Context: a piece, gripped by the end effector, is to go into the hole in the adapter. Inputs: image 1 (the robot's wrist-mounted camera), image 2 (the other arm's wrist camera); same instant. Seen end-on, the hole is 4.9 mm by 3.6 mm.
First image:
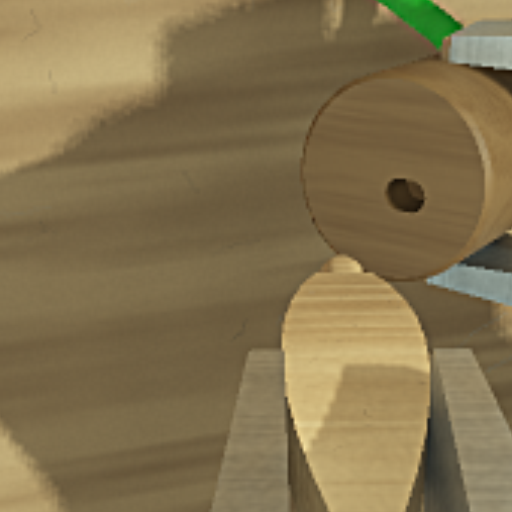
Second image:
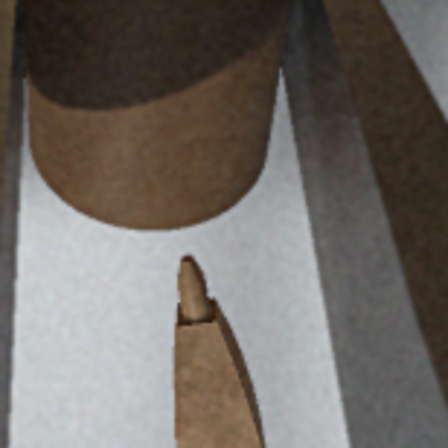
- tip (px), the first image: (339,261)
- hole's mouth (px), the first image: (404,195)
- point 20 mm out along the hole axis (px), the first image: (323,235)
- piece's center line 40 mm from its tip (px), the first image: (362,495)
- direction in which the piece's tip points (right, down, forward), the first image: [-0.02, -0.60, 0.80]
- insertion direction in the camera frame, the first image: [0.47, -0.36, 0.80]
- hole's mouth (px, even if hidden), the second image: (163,152)
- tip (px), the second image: (187,258)
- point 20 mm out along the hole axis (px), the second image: (154,270)
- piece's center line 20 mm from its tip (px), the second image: (216,421)
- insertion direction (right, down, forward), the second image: [0.00, -0.70, -0.72]
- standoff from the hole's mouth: 17.0 mm
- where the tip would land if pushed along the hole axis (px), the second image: (197,156)
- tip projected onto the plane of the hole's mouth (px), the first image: (406,225)
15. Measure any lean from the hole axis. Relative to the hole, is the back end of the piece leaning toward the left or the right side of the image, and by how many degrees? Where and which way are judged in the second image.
Toward the right side, 14 degrees
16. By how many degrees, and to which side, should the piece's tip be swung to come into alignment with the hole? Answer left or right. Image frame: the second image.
14 degrees, right
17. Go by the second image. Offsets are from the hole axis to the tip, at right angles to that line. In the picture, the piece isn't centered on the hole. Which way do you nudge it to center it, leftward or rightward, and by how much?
Leftward, 3.4 mm
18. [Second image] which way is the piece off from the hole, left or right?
right
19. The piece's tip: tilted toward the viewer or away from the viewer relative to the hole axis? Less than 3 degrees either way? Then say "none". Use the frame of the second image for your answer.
away
